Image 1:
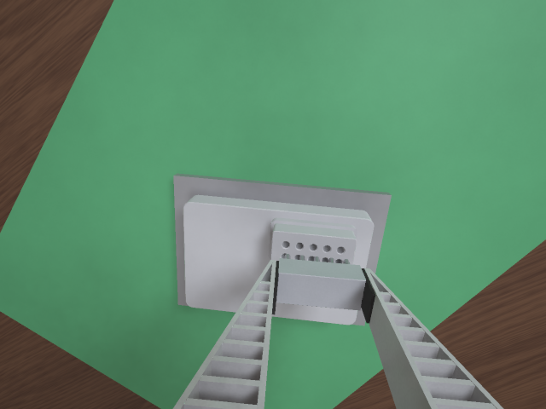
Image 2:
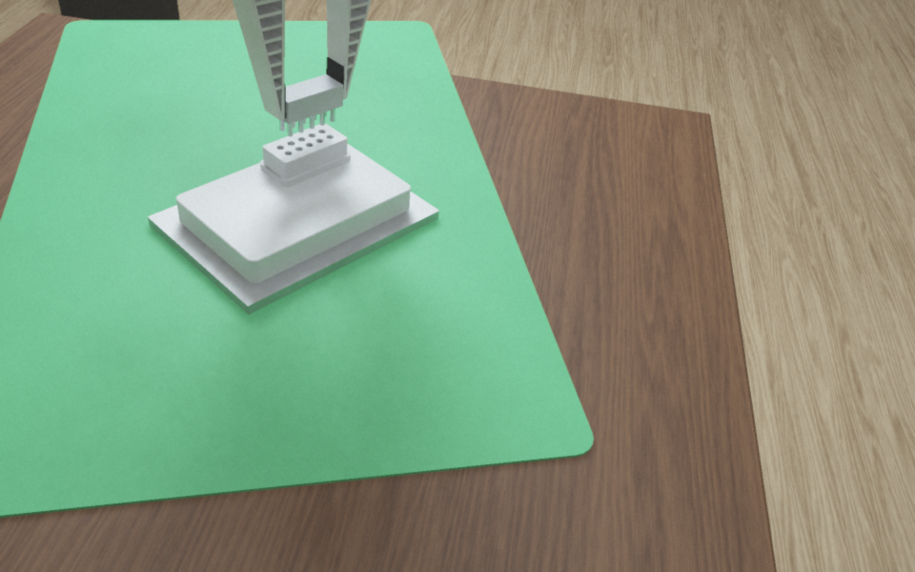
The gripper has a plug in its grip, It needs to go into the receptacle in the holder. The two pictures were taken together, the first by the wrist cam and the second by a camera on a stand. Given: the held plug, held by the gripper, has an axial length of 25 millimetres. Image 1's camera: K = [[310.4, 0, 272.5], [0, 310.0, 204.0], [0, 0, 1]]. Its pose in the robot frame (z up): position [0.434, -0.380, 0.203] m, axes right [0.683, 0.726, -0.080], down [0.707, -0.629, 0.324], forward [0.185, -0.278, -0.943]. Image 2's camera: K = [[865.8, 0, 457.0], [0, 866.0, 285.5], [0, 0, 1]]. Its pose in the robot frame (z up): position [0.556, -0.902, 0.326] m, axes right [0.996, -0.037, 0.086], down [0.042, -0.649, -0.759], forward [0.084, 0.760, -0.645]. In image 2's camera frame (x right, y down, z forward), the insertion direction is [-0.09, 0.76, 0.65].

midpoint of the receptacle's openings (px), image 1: (312, 253)
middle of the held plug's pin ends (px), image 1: (315, 265)
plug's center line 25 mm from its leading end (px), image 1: (320, 292)
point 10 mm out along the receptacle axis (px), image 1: (313, 262)
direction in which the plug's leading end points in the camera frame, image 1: [0.05, -0.33, 0.94]
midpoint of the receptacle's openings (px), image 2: (305, 142)
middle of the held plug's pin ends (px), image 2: (307, 125)
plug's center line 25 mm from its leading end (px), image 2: (307, 88)
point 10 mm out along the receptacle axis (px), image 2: (305, 127)
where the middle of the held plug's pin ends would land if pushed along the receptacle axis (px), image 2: (308, 141)
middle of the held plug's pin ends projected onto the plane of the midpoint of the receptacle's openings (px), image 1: (314, 255)

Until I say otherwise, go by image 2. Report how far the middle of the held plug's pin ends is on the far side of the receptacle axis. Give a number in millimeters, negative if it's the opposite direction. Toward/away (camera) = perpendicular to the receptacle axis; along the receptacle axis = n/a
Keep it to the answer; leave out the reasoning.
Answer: 0.4

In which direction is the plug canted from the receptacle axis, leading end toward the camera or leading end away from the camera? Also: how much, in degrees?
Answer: toward, 1°

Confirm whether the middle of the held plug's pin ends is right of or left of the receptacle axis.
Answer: right

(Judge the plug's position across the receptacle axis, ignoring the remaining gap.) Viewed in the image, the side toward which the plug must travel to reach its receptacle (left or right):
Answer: Left
